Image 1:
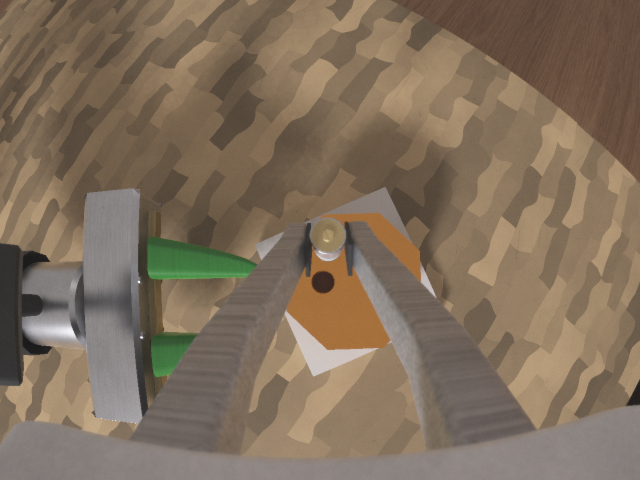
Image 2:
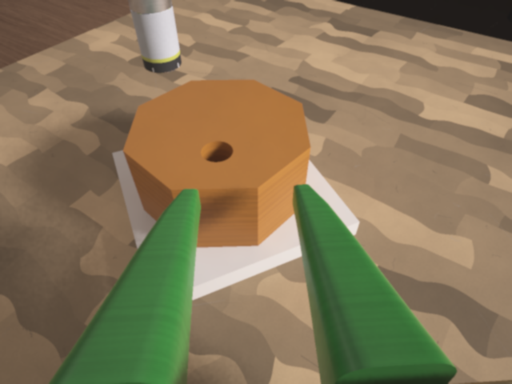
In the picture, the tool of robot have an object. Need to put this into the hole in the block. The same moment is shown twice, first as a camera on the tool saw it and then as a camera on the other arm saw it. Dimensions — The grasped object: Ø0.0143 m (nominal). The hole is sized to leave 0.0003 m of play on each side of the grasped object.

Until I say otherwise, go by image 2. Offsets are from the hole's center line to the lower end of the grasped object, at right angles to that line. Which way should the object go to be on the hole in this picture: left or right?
right
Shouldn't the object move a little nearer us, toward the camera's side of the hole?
Yes
